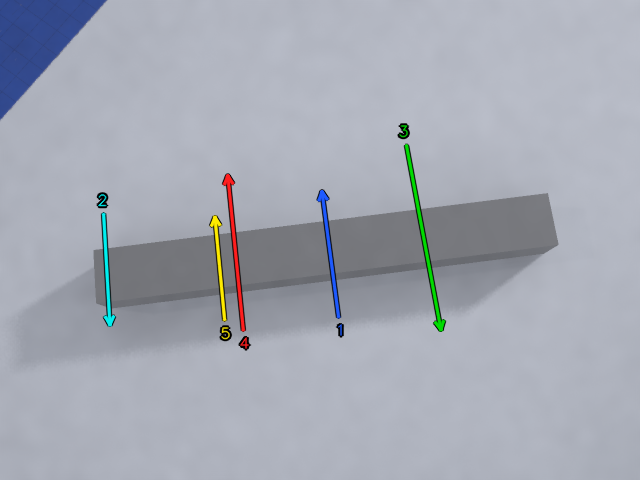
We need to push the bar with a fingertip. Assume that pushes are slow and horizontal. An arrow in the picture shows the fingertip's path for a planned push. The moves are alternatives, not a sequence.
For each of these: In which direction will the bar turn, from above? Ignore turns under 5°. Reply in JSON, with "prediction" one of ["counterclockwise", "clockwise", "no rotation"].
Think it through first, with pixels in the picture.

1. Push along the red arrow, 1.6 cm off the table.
Center of mass: [325, 251]
Path: [243, 329] to [227, 175]
Looking along the push, its line passes 5.0 cm left of the center of mass.
Pushing on the left turns it clockwise.
Answer: {"prediction": "clockwise"}

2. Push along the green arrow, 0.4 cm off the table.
Center of mass: [325, 251]
Path: [406, 145] to [440, 329]
Looking along the push, its line passes 5.7 cm left of the center of mass.
Pushing on the left turns it clockwise.
Answer: {"prediction": "clockwise"}

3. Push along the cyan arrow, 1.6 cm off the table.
Center of mass: [325, 251]
Path: [103, 214] to [109, 324]
Looking along the push, its line passes 12.1 cm right of the center of mass.
Pushing on the right turns it counterclockwise.
Answer: {"prediction": "counterclockwise"}
